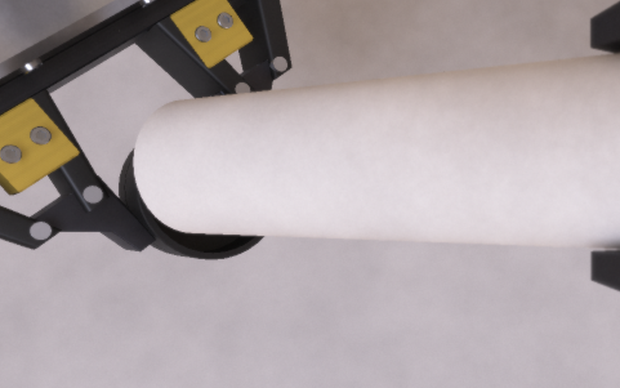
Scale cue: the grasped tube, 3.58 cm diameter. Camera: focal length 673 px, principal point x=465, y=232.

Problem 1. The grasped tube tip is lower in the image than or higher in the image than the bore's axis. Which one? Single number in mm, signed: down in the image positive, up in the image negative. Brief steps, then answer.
Tip at x=194, y=166, bore at x=214, y=188
Gap along the axis ≈ 9.4 mm
Pushed straight in, it lands at x=184, y=168
Its miss has a component of 24.2 px up in the image
Scale that way ≈ 3.56 px/mm
Offset = 24.2 / 3.56 = 6.8 mm
Final answer: -6.8

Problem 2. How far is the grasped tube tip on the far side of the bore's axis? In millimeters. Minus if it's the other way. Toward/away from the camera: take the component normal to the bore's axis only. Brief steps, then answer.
Tip at x=194, y=166, bore at x=214, y=188
Gap along the axis ≈ 9.4 mm
Pushed straight in, it lands at x=184, y=168
Its miss has a component of 25.3 px towards the camera
Scale that way ≈ 3.59 px/mm
Offset = 25.3 / 3.59 = 7.0 mm
Final answer: -7.0

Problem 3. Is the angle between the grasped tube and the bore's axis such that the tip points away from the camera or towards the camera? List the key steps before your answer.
If it were straight, the grasped tube would be seen about 17° from end-on
It's seen about 39° from end-on
Its back end leans 39 - 17 = 22° away from the camera, so its tip points towards the camera
Final answer: Towards

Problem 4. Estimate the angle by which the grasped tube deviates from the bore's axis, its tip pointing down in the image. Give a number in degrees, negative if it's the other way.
-5

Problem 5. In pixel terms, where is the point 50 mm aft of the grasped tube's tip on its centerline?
x=339, y=161

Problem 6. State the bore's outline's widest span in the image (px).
133 px

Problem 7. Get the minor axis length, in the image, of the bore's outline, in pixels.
127 px

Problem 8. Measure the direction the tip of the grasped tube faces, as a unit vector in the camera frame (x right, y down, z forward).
[-0.87, -0.02, 0.49]

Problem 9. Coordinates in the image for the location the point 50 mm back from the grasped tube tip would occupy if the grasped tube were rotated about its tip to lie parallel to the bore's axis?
x=265, y=152
